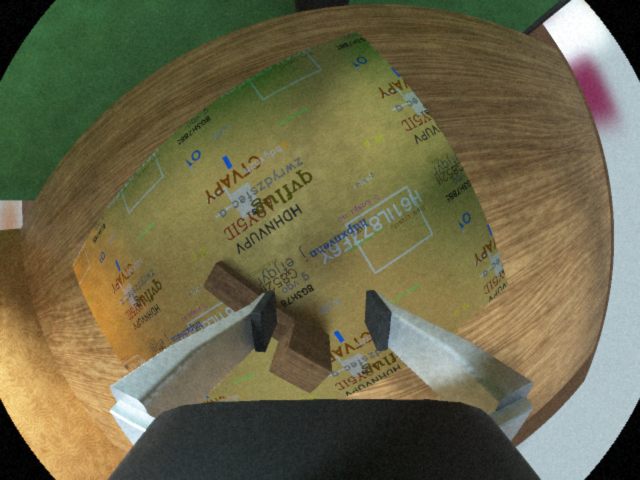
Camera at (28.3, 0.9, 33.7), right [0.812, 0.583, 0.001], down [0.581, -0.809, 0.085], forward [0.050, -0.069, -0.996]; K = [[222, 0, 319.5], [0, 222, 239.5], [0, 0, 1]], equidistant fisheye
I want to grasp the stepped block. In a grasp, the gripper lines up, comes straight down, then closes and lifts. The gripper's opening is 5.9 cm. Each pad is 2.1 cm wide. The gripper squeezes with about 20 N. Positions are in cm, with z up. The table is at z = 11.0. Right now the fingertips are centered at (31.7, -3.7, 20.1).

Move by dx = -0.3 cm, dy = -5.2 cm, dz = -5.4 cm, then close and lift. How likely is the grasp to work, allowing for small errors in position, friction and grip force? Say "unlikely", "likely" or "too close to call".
unlikely
